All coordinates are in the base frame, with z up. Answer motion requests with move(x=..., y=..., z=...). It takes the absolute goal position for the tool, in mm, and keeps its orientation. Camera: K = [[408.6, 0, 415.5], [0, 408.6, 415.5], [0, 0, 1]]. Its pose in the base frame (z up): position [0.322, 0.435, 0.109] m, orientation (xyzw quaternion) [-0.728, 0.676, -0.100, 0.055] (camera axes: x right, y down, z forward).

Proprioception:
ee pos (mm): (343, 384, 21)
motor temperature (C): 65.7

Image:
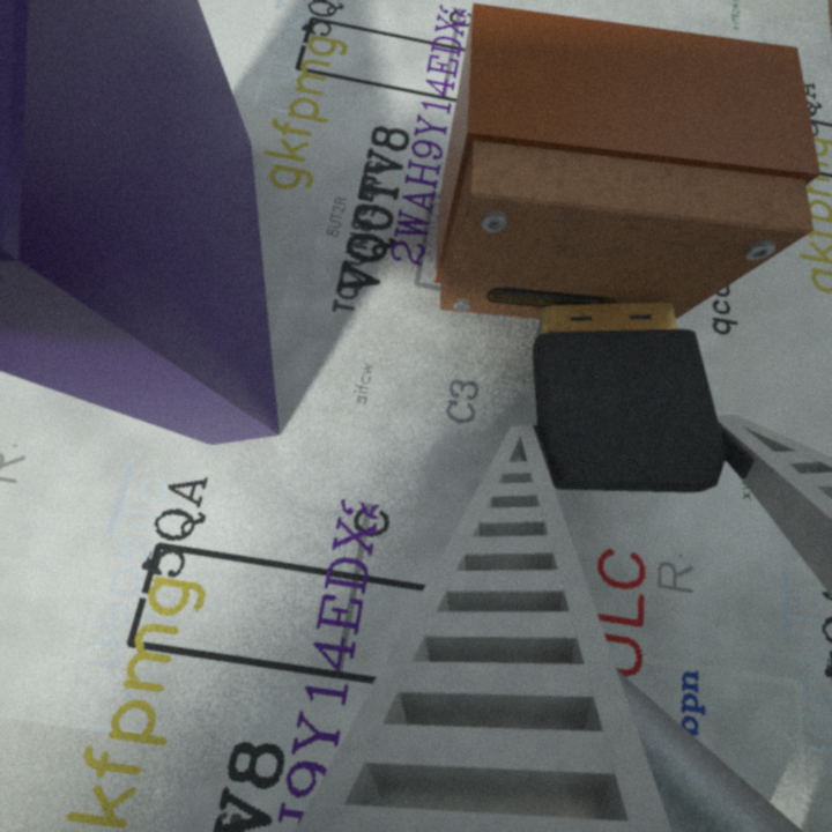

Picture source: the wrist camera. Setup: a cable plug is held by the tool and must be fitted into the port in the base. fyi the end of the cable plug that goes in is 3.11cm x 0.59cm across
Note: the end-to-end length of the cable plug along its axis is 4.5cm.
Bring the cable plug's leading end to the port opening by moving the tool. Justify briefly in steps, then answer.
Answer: Now at (343, 384, 21)
Move by (2, 13, -1)
x: 343 + 2 = 345
y: 384 + 13 = 397
z: 21 - 1 = 20
Answer: move(x=345, y=397, z=20)
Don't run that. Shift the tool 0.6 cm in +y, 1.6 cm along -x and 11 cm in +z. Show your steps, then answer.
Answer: Now at (343, 384, 21)
Move by (-16, 6, 110)
x: 343 - 16 = 327
y: 384 + 6 = 390
z: 21 + 110 = 131
Answer: move(x=327, y=390, z=131)
